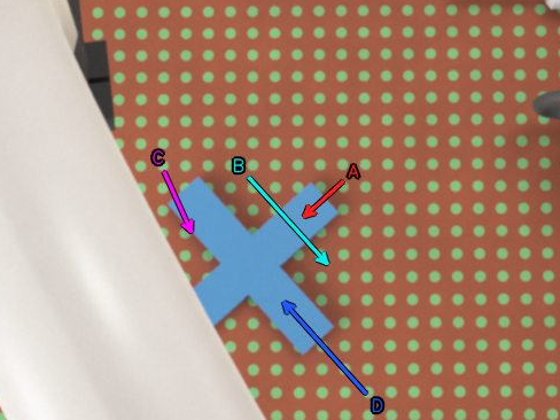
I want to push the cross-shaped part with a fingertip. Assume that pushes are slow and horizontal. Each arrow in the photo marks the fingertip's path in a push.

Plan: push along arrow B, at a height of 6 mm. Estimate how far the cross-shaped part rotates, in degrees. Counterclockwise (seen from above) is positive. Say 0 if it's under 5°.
-40
